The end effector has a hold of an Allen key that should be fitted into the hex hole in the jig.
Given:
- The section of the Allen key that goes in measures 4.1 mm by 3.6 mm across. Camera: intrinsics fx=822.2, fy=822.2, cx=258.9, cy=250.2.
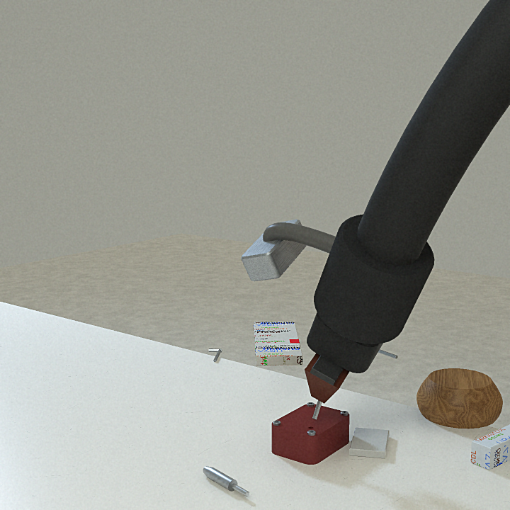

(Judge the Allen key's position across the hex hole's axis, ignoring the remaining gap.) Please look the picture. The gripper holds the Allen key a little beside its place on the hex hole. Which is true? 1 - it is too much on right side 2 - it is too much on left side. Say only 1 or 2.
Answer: 1

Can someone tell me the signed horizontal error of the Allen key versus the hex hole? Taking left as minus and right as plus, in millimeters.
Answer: +2.6 mm

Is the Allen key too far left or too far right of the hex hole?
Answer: right

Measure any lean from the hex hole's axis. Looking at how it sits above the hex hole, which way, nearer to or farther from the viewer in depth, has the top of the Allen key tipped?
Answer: Away from the viewer

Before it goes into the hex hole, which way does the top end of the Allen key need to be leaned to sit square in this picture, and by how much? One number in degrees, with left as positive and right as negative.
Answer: 18°

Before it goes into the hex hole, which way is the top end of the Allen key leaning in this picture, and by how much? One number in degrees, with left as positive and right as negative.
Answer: -18°

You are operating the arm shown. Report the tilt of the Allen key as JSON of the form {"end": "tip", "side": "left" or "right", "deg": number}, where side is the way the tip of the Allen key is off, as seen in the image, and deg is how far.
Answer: {"end": "tip", "side": "left", "deg": 18}
